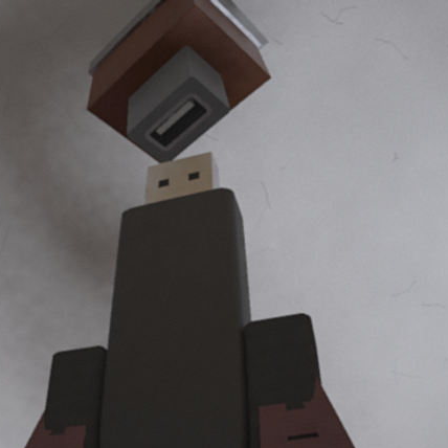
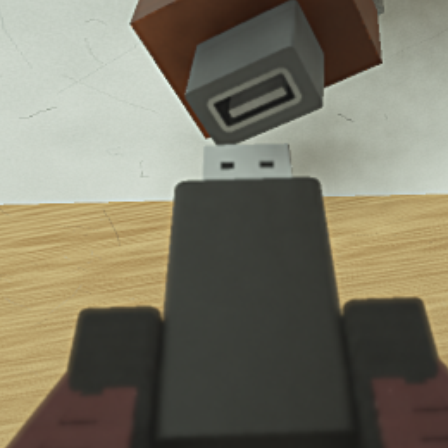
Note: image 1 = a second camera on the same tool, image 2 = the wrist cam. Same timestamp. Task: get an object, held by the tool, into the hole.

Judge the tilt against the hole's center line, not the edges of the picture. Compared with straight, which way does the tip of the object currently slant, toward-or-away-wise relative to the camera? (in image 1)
Toward the camera

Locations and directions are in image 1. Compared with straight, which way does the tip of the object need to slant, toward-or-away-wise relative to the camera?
Away from the camera

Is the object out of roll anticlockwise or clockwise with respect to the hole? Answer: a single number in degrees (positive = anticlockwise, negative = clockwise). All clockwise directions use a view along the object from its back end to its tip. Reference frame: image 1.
-27

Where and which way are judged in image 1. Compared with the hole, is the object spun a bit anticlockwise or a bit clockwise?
clockwise

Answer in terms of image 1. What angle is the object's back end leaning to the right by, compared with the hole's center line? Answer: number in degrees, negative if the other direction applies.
-4
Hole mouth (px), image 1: (178, 122)
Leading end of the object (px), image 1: (183, 167)
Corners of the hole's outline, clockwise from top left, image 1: (148, 134), (191, 96), (208, 110), (165, 147)
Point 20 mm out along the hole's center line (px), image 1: (184, 181)
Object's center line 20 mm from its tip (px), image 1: (182, 252)
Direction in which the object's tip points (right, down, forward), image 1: [0.02, -0.82, 0.57]
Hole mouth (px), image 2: (254, 100)
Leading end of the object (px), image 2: (246, 157)
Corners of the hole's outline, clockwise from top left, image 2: (212, 103), (282, 72), (296, 97), (227, 127)
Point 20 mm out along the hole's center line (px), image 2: (244, 177)
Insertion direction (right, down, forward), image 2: [0.05, -0.71, 0.70]
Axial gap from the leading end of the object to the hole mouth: 15.5 mm
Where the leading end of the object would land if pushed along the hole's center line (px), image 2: (253, 100)
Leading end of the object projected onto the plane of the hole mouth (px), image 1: (178, 123)

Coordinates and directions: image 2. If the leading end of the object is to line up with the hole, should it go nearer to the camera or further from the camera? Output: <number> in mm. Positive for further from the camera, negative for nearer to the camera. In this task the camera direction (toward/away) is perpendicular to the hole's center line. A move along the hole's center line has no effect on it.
+0.1

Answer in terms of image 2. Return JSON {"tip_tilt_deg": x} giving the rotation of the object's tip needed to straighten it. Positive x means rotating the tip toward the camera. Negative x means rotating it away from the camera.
{"tip_tilt_deg": 4}

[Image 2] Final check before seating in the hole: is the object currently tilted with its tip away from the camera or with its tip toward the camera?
It is tilted with its tip 4° away from the camera.
